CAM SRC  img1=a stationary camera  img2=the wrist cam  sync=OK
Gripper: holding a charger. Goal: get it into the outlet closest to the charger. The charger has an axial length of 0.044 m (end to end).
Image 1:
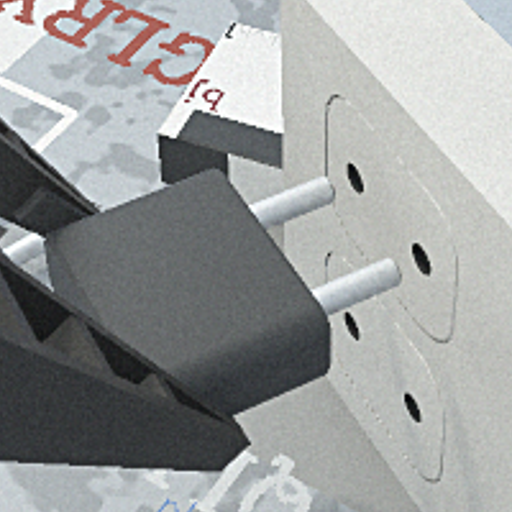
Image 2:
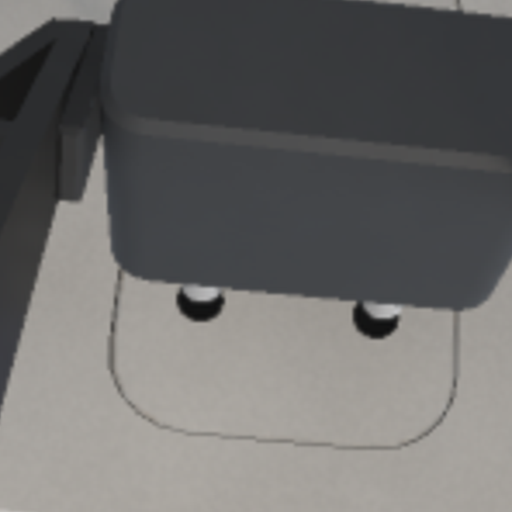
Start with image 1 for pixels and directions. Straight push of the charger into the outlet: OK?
Yes. It's lined up and straight, so guide it straight in.
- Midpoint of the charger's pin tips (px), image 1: [361, 228]
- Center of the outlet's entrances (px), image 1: [387, 217]
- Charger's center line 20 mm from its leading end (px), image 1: [244, 277]
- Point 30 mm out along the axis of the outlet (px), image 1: [210, 291]
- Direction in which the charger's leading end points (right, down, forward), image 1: [0.90, -0.32, 0.30]
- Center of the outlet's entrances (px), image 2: [288, 308]
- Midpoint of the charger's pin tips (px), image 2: [292, 292]
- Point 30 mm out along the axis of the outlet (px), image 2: [318, 182]
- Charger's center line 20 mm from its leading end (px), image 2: [312, 209]
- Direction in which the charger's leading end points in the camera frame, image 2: [-0.10, 0.47, 0.88]
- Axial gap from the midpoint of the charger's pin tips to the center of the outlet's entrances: 4.5 mm
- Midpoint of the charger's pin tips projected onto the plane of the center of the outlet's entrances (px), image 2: [288, 308]
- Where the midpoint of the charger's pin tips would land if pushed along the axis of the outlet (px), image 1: [387, 217]
